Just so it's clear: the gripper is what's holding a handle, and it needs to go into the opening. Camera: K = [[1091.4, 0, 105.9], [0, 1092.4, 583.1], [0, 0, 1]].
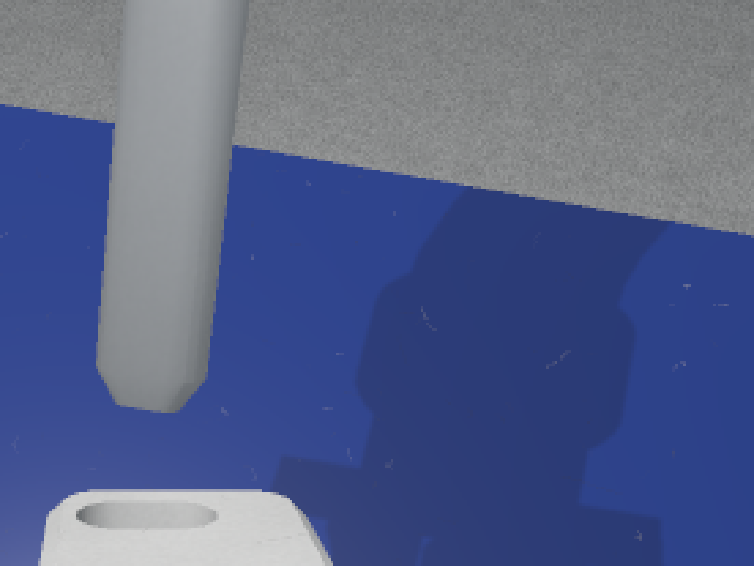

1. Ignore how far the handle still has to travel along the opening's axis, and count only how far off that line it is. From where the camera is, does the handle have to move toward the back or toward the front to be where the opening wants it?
front

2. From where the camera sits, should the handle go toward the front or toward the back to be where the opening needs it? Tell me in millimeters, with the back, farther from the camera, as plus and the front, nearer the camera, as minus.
-4.4 mm

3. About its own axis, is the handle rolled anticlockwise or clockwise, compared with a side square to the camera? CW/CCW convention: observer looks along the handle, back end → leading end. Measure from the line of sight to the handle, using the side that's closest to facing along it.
clockwise

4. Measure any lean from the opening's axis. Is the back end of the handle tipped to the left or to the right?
right

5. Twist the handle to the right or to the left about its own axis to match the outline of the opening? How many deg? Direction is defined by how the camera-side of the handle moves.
right, 21.8 deg

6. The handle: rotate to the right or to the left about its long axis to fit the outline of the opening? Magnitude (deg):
right, 21.8 deg
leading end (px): (147, 405)
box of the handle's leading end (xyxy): [115, 399, 179, 412]
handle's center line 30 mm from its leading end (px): (173, 129)
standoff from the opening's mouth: 12.0 mm
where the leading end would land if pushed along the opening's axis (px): (145, 503)
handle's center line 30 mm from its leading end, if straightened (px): (151, 128)
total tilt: 4.7 deg
